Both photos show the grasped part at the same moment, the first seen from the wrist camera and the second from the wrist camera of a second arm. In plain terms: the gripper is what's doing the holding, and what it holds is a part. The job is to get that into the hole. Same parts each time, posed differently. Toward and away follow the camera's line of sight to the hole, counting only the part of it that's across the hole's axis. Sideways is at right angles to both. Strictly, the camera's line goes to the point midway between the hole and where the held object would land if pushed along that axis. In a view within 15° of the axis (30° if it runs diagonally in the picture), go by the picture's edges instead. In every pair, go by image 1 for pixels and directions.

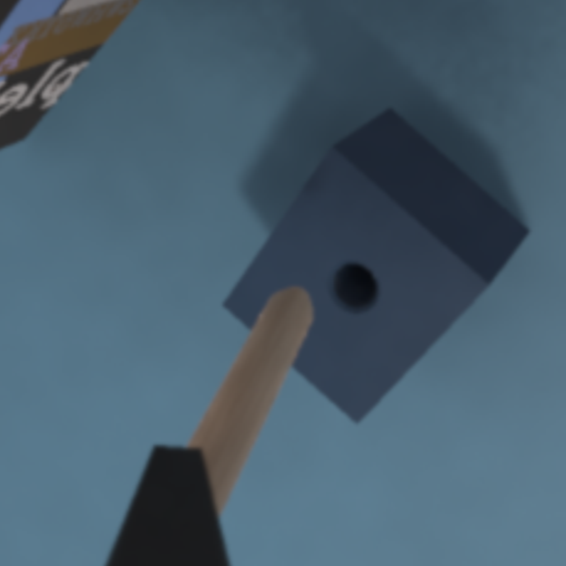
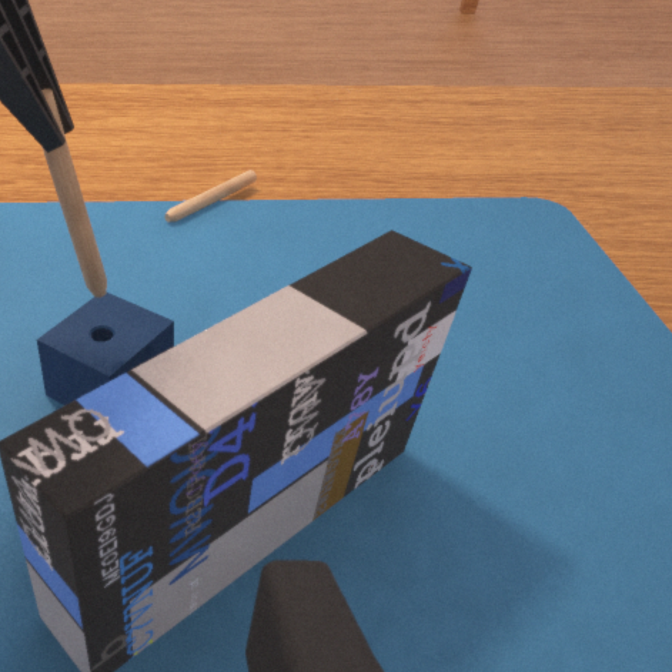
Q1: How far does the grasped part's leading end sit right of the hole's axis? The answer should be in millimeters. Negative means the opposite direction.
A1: -1.4
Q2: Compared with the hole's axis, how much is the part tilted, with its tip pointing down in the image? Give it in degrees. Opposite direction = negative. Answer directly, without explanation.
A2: -2

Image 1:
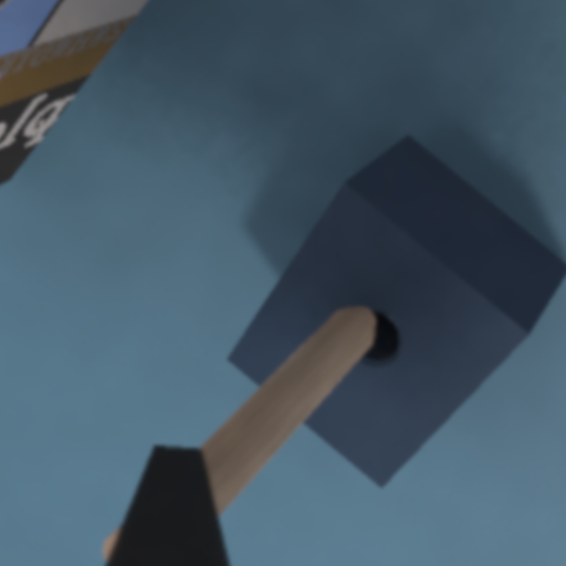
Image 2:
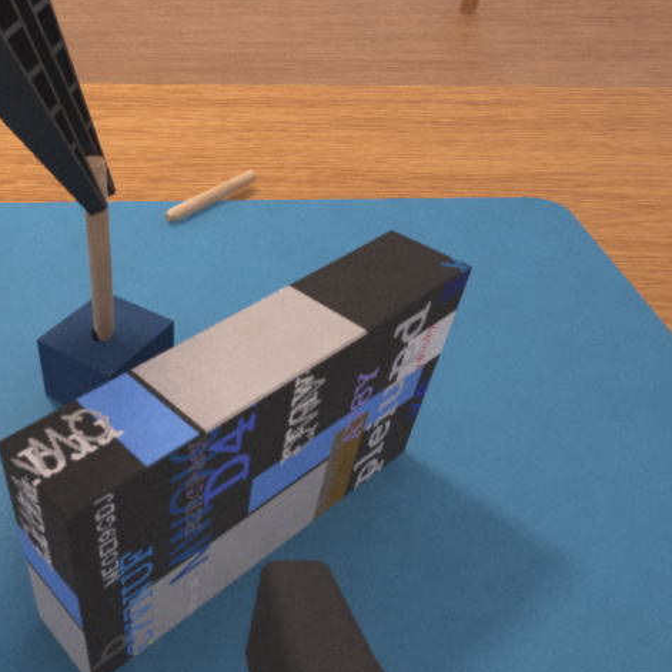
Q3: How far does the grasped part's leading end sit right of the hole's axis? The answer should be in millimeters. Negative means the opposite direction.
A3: -3.1
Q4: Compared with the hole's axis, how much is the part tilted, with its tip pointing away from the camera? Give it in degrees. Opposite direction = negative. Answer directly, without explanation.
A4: 0

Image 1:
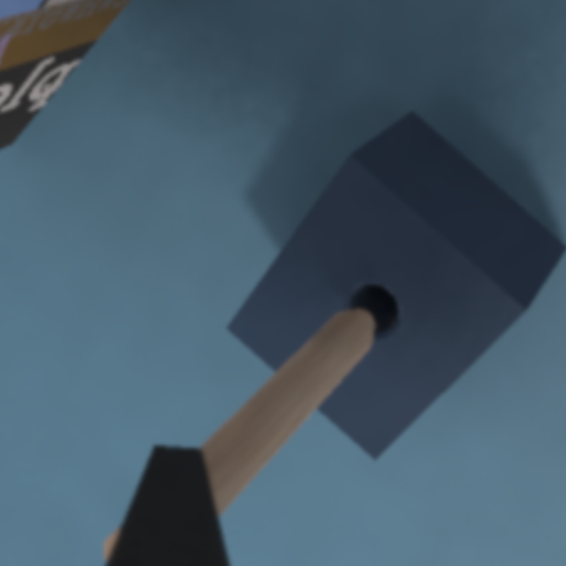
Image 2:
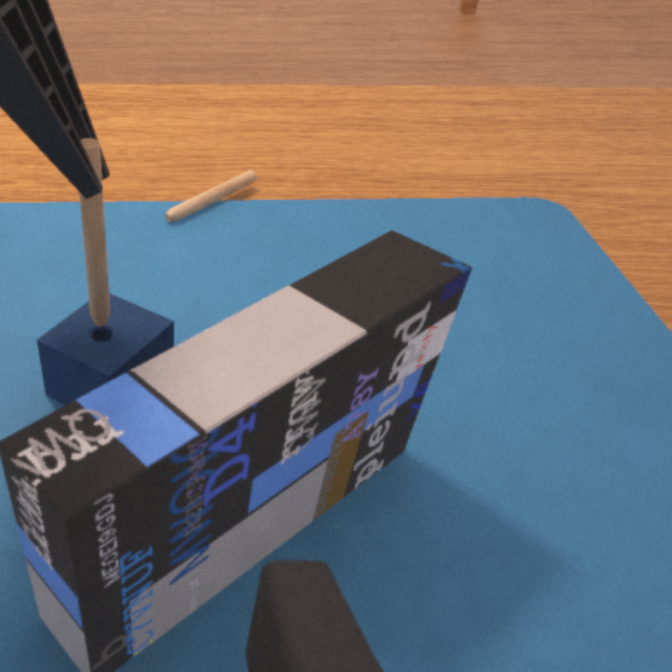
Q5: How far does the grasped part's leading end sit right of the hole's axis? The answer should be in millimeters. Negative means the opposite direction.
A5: 0.0
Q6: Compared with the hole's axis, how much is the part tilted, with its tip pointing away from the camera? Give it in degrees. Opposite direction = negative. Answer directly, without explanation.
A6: 0

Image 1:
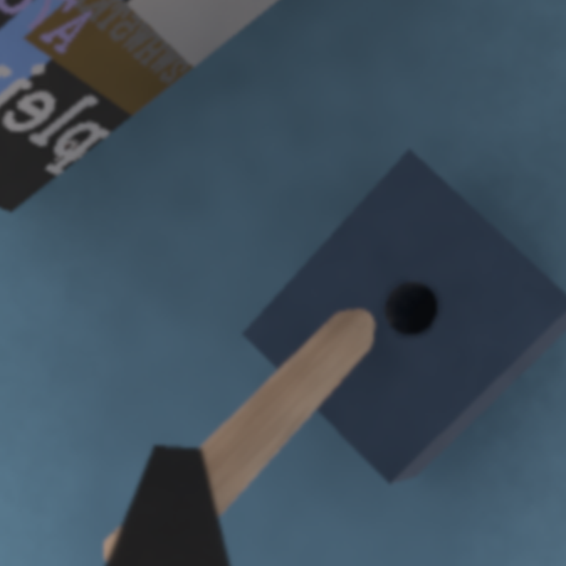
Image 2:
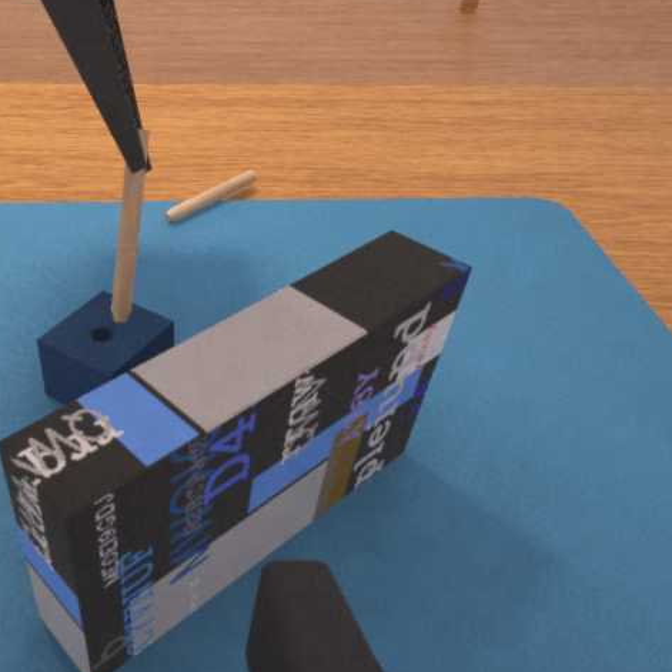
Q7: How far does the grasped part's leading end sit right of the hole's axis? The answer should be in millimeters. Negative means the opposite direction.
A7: -7.0
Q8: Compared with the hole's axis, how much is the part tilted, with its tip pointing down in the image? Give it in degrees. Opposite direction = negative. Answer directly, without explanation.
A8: -27

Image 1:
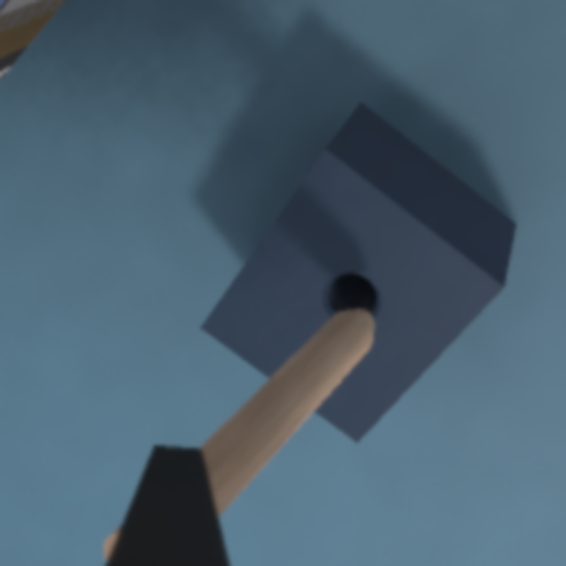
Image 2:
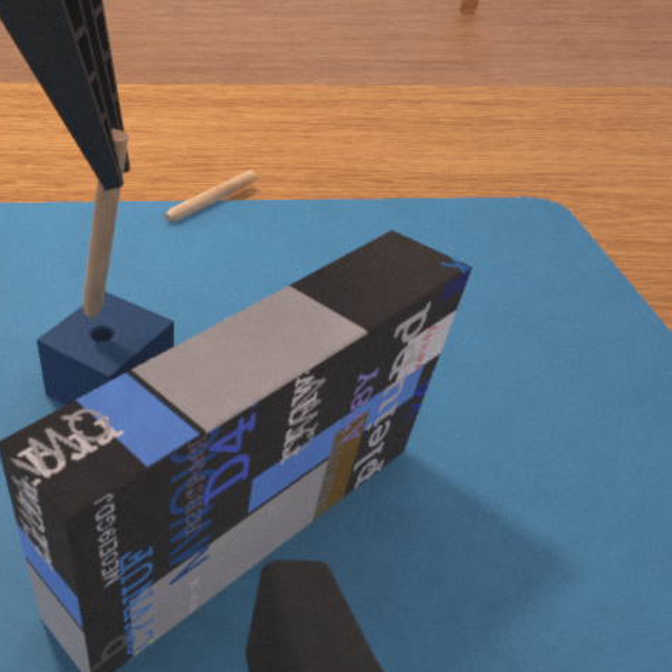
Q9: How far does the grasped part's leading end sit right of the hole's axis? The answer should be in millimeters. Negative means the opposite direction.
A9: 2.9

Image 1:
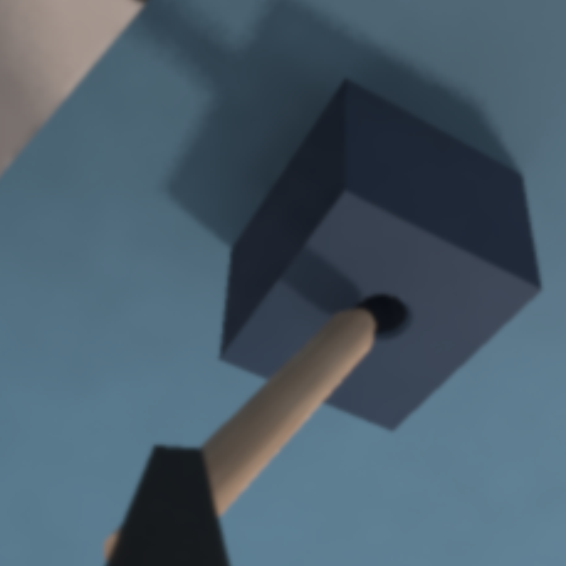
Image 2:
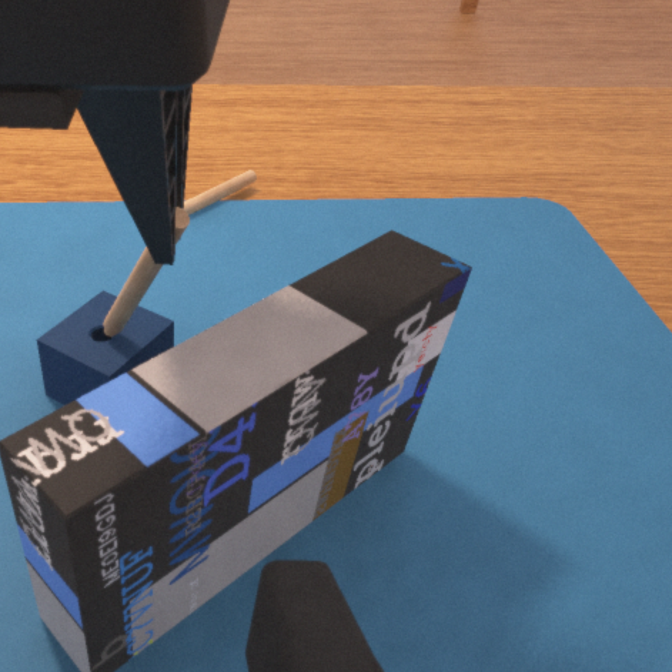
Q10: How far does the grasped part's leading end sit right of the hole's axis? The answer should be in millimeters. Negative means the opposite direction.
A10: -3.0
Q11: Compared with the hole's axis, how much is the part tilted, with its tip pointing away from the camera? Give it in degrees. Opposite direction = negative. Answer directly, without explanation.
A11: 21
